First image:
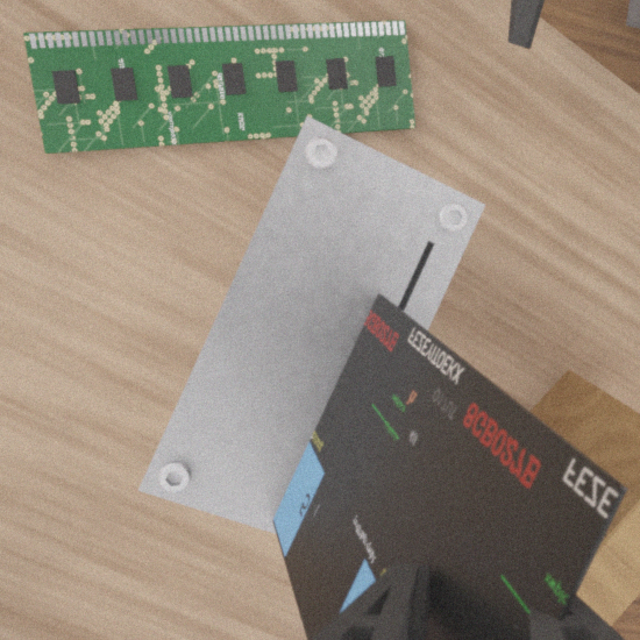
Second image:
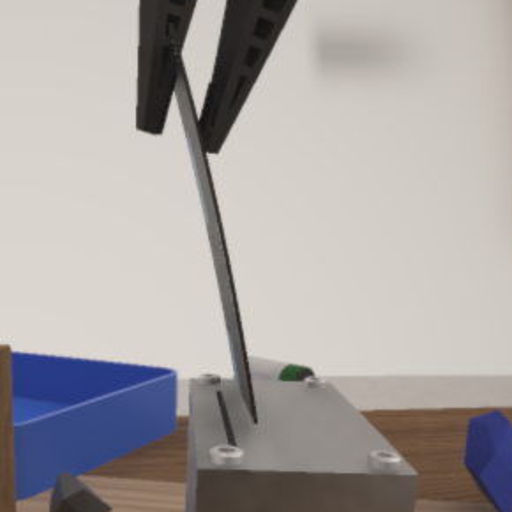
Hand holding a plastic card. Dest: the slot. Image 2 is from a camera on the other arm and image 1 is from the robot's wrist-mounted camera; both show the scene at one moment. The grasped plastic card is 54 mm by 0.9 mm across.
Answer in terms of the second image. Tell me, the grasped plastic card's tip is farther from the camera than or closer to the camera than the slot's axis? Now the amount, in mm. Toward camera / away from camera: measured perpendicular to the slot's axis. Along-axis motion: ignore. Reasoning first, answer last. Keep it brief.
The second image: leading end at (245, 398), slot at (225, 415)
The first image: leading end at (326, 408), slot at (378, 357)
Let g be the gap along the axis, d the offset away from the second image's camera, and s the offset to the right in the second image
s ≈ 4.6 mm
In the second image it looks 4.4 mm out along the axis: 0.97 g + 0.24 d = 4.4
In the first image it looks -14.7 mm across the axis (right is positive): -0.83 d - 0.55 s = -14.7
Solving: g = 0.9 mm, d = 14.7 mm
So: 14.7 mm farther
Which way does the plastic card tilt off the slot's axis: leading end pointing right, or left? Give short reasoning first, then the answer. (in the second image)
Leading end at (245, 398)
50 mm back along its center line: (206, 197)
If it were straight, that would be at (248, 193)
The difference has a component of 41.4 px left
At about 4.16 px/mm, that's 41.4 / 4.16 = 10.0 mm
Its back end leans asin(10.0 / 50) = 12° that way, so its leading end points right
So: Right
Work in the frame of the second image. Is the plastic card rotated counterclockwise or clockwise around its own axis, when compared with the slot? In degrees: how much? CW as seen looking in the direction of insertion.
0°
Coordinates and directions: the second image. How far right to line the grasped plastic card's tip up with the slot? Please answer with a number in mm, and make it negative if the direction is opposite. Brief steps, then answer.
Leading end at (245, 398), slot at (225, 415)
Gap along the axis ≈ 0.9 mm
Pushed straight in, it lands at (244, 402)
Its miss has a component of 19.1 px right
Scale that way ≈ 4.15 px/mm
Offset = 19.1 / 4.15 = 4.6 mm
So: -4.6
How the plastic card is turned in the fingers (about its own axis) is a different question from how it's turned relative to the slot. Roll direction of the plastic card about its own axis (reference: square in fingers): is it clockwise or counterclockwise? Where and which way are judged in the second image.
Clockwise
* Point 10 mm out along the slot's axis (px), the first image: (384, 368)
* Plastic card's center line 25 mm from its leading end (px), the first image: (357, 459)
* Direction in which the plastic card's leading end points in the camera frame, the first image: [-0.40, -0.23, 0.89]
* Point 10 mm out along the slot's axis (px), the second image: (226, 372)
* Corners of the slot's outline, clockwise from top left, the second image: (215, 391), (221, 391), (237, 448), (229, 448)
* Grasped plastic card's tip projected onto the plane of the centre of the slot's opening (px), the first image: (326, 406)
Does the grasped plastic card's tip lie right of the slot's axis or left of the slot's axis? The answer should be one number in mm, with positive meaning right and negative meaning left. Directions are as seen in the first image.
-13.7
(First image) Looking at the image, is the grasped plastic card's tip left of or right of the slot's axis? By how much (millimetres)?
13.7 mm left
